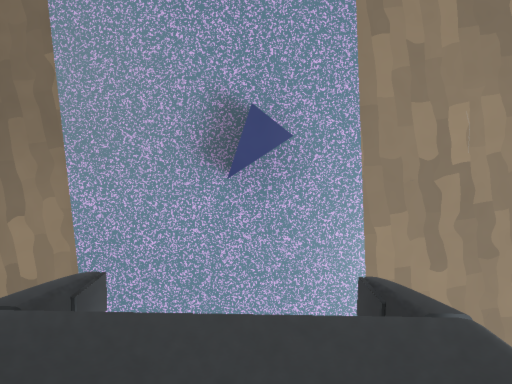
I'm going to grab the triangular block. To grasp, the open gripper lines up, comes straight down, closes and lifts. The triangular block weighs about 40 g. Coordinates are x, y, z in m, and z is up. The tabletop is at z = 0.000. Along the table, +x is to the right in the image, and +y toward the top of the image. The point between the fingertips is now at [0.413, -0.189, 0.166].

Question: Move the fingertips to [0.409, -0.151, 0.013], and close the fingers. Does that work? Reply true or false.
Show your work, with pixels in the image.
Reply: Open fingertips: [172, 179] and [300, 182]
Their height above the table: 0.013 m
Way in: clear.
The fingers overlap it by 0.026 m from their tips.
Width at the pads: 0.009 m
Once gripped, the pads press on it about 20° from head-on.
Weight: about 40 g
Center of mass: [256, 140], 0.034 m horizontally from the middle of where it's gripped
The pads can hold that.
Answer: true

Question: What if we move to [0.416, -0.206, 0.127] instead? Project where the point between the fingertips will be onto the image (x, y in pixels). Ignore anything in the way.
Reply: [241, 296]

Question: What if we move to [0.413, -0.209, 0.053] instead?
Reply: [240, 262]

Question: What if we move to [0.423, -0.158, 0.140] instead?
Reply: [256, 210]

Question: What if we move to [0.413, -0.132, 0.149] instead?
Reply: [233, 159]

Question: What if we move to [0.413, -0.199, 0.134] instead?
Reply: [236, 289]
